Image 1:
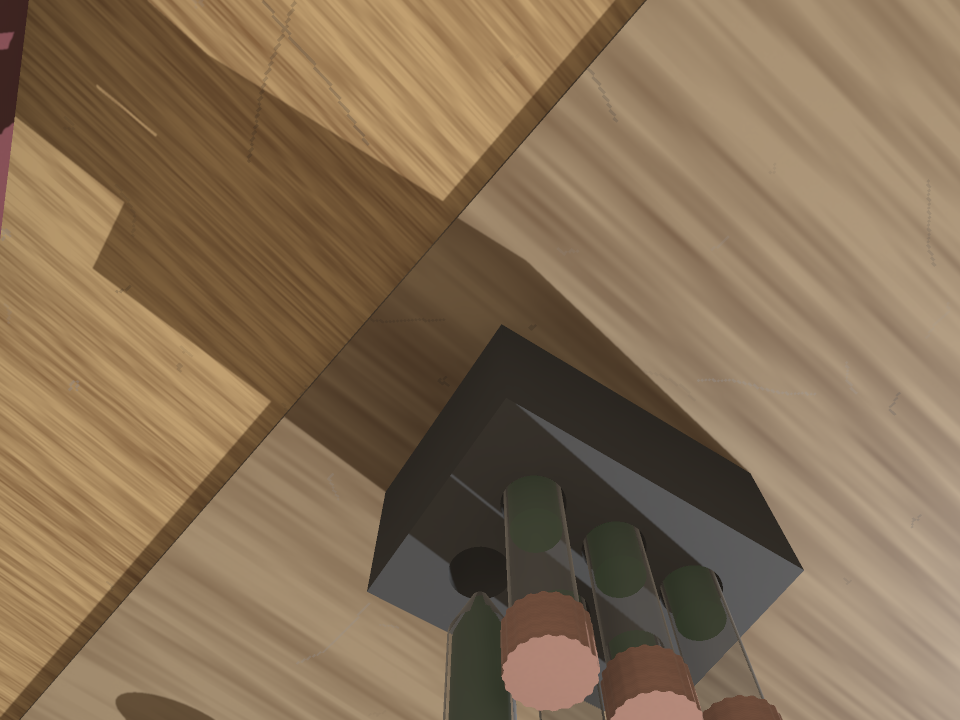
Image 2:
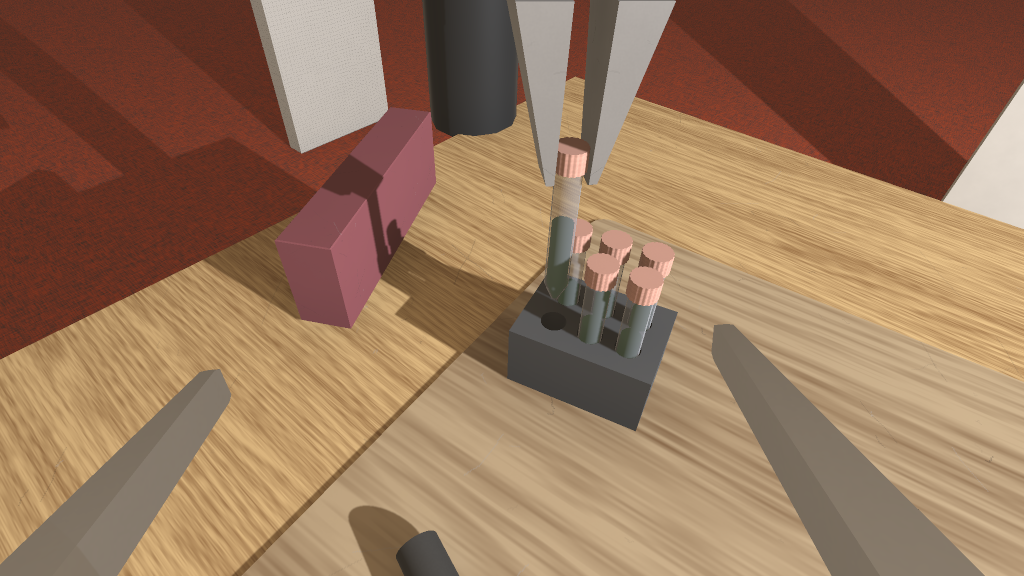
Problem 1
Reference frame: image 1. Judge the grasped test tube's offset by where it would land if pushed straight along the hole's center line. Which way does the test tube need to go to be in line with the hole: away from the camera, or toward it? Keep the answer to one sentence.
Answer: It needs to go away from the camera.
